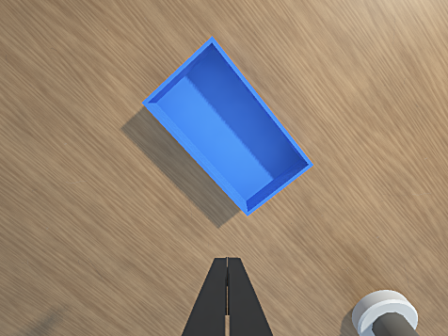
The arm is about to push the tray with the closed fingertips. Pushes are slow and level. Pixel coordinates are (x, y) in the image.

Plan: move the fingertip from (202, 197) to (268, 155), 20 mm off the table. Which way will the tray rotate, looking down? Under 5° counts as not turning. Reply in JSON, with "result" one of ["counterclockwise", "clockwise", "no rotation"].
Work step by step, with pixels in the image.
In the image, it goes mostly right.
The center of mass is at (231, 132).
The push's line passes below the center of mass.
Pushing right, below the center of mass, turns it counterclockwise.
Answer: {"result": "counterclockwise"}
